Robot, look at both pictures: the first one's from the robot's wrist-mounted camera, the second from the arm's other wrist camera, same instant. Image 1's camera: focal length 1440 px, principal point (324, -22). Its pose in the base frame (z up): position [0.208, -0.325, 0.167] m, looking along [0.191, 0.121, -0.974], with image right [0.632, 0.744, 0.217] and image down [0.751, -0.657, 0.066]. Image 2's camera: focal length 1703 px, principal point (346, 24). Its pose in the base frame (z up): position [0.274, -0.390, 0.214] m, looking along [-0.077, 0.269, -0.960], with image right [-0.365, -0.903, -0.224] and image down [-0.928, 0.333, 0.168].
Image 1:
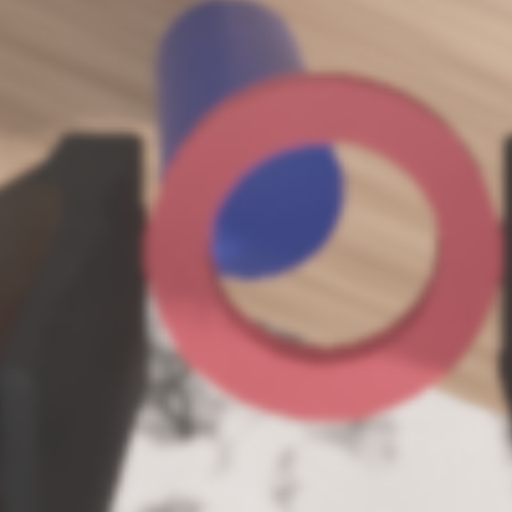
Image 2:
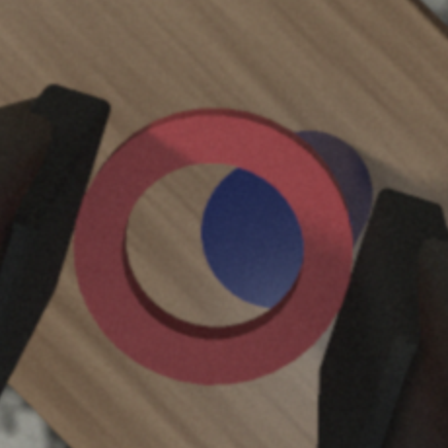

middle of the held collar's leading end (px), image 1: (324, 238)
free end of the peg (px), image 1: (253, 195)
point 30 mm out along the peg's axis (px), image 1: (288, 376)
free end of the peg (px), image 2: (276, 232)
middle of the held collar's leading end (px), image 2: (215, 240)
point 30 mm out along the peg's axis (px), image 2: (235, 280)
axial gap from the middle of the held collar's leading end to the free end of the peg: 10.8 mm
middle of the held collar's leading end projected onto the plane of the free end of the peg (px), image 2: (231, 225)
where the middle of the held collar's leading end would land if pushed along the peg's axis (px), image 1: (308, 184)
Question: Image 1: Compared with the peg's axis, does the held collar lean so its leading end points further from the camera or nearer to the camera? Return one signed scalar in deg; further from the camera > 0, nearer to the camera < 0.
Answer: 7
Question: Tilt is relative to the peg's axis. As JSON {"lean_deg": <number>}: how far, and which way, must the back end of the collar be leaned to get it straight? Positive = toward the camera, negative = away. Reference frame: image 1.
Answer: {"lean_deg": -7}
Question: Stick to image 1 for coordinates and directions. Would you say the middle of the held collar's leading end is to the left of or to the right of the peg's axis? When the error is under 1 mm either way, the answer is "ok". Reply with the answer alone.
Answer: right
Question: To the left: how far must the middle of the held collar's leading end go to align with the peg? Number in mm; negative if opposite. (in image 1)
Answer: 4.8
